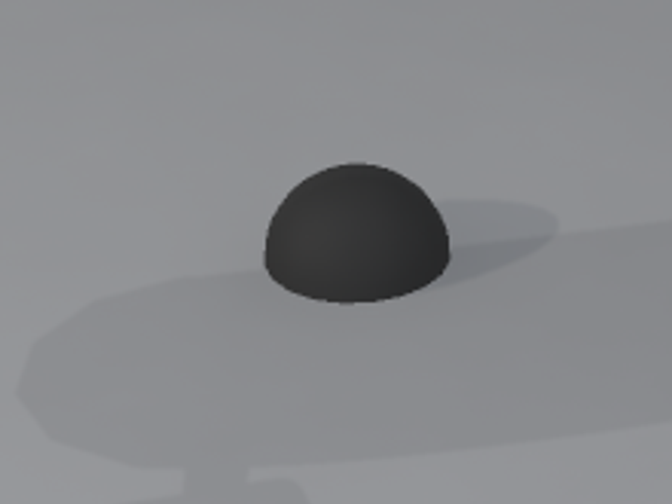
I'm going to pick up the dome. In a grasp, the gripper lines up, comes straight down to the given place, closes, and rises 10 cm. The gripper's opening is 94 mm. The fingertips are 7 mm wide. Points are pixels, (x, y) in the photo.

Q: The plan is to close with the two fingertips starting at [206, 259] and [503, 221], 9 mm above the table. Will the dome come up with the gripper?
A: Yes.
